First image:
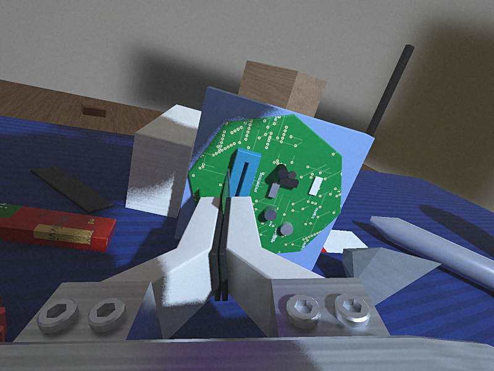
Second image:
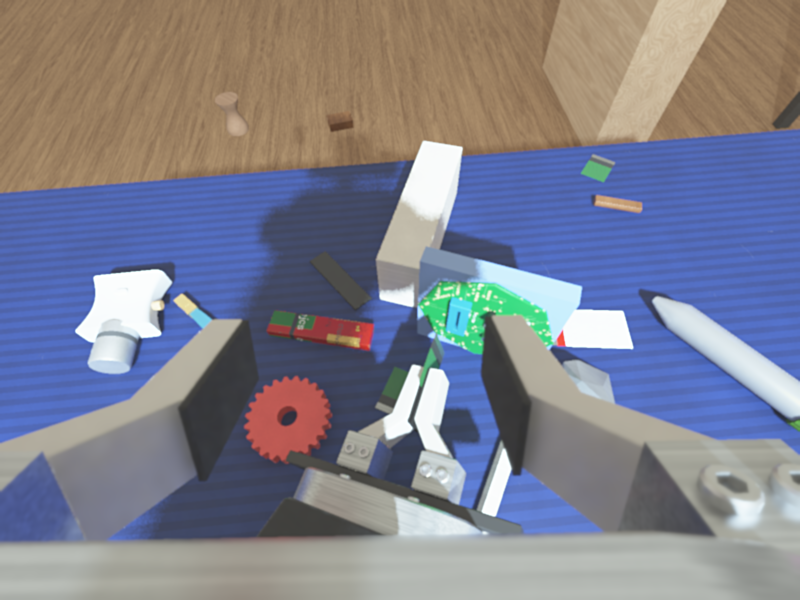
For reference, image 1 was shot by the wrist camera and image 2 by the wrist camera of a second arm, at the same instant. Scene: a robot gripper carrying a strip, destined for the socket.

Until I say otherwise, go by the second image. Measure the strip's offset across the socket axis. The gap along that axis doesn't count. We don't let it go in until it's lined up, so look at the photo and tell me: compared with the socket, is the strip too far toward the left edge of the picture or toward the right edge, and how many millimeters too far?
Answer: Toward the left edge, 5.2 mm
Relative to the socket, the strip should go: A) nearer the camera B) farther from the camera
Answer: B
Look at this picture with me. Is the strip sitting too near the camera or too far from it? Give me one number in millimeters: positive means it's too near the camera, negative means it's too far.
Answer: +1.7 mm
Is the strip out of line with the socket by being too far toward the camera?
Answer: Yes
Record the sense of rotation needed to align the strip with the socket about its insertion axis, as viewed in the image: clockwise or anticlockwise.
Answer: clockwise
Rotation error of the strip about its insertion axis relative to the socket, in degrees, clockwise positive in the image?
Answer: -17
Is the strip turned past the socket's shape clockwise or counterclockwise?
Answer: counterclockwise
